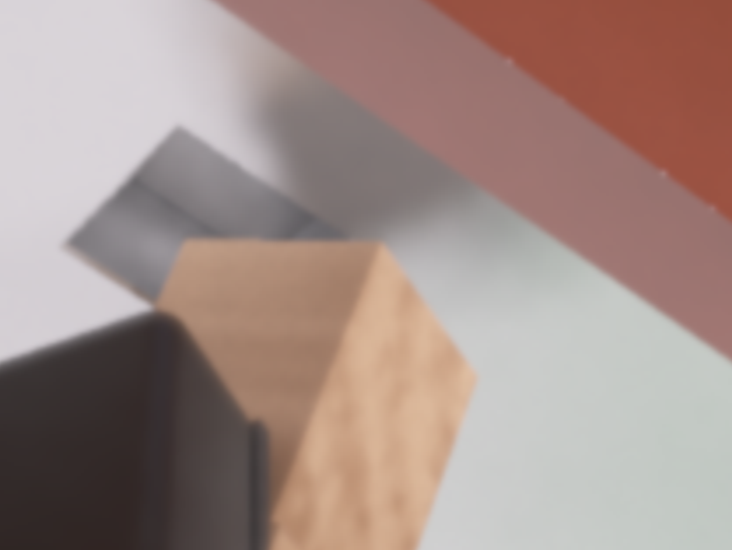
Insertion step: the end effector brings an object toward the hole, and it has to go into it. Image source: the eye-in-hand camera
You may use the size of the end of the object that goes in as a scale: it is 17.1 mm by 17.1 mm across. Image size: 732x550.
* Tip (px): (332, 309)
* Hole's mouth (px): (210, 249)
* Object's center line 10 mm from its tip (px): (287, 422)
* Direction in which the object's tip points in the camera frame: [0.34, -0.81, 0.48]
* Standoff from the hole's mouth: 9 mm
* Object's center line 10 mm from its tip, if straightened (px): (307, 407)
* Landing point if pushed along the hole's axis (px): (353, 227)
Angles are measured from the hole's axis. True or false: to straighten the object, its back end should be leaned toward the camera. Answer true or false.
true
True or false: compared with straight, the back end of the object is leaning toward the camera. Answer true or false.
false
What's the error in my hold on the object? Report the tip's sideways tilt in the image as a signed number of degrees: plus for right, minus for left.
6°
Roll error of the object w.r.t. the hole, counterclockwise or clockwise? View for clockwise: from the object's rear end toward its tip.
Clockwise
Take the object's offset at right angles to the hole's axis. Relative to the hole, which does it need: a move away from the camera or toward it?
away
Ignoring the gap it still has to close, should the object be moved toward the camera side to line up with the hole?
No
